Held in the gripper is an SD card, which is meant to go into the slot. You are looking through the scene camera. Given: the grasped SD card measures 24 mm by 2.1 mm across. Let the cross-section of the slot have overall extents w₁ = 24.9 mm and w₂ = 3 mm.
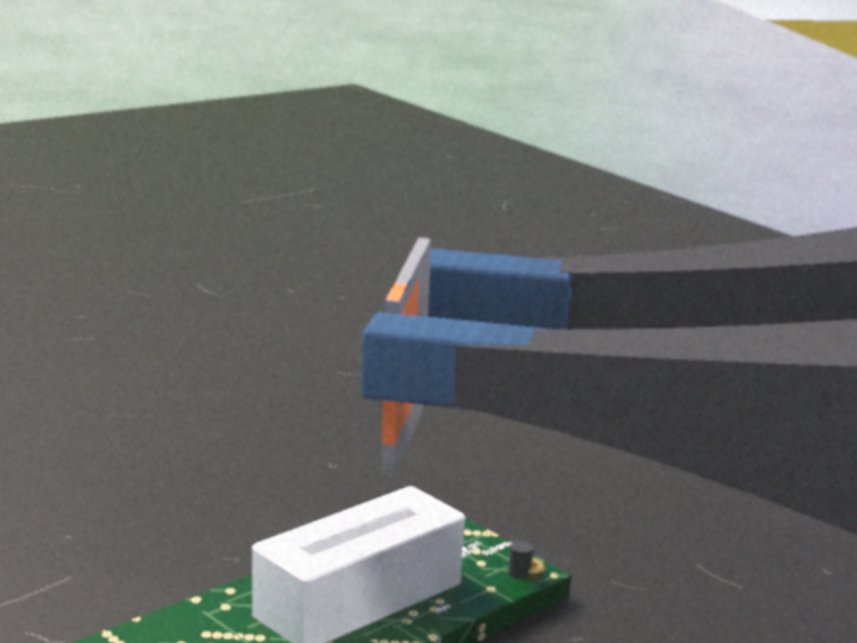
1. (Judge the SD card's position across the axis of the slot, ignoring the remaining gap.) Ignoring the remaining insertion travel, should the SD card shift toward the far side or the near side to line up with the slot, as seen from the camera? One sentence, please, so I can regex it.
It should shift toward the far side.

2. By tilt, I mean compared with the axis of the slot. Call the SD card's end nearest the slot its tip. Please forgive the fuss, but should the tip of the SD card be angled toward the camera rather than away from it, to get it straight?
Yes

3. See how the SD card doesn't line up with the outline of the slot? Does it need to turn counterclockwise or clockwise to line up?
clockwise

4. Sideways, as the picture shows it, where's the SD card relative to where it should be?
Too far right
